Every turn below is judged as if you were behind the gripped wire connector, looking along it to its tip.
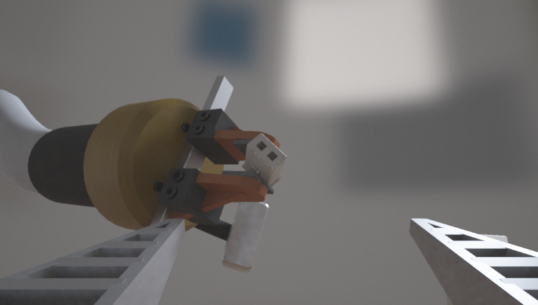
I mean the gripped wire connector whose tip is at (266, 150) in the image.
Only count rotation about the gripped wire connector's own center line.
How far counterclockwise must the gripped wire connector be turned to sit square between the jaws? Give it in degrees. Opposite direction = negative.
-29

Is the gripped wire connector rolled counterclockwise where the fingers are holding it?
Yes
